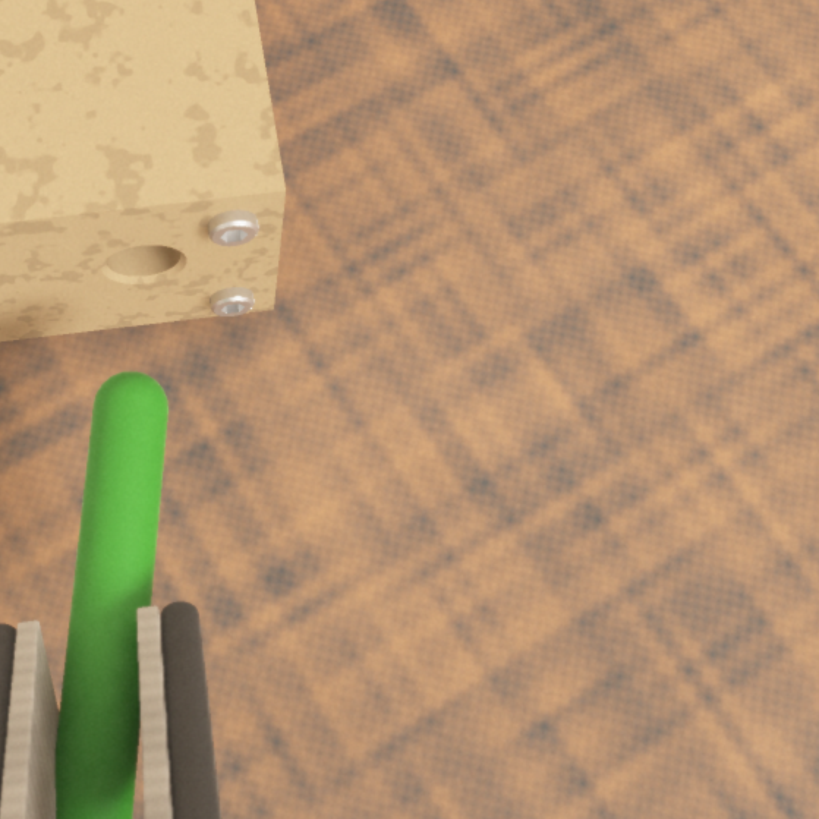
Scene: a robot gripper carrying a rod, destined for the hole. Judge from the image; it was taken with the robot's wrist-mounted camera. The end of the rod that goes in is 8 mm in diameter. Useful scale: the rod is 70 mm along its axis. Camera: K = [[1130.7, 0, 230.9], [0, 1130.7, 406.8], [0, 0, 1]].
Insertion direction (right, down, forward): [-0.13, -0.94, 0.32]
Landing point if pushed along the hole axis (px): (121, 260)
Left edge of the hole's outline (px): (107, 269)
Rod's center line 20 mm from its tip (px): (116, 558)
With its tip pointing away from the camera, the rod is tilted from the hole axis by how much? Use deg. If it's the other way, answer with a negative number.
-0.9
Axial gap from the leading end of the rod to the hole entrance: 14 mm
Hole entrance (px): (144, 265)
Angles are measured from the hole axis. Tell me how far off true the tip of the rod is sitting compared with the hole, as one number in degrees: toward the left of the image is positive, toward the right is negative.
-11.2°
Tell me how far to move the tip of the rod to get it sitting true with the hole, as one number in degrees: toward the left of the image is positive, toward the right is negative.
11.2°
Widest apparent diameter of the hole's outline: 74 px
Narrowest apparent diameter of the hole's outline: 33 px
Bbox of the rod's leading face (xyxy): [117, 367, 151, 379]
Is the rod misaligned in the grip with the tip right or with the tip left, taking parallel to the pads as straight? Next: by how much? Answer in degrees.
10.8° right
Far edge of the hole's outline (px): (145, 281)
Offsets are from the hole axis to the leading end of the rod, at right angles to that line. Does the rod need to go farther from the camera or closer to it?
Farther from the camera, by 2 mm.
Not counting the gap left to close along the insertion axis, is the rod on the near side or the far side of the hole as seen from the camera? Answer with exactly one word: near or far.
near
